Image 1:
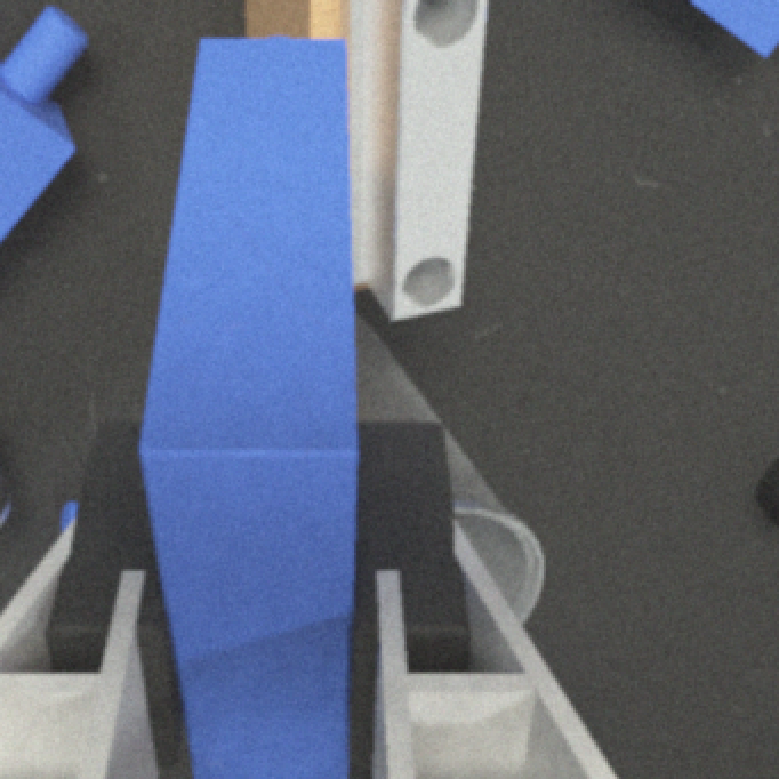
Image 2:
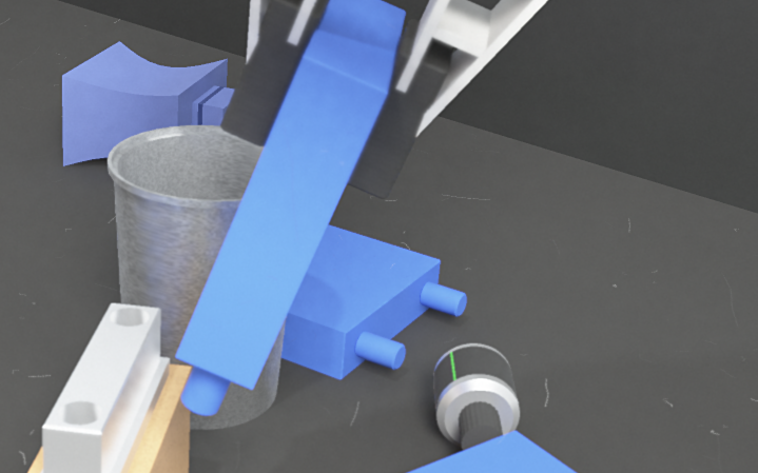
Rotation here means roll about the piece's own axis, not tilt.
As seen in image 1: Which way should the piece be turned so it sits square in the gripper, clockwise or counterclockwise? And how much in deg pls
0°
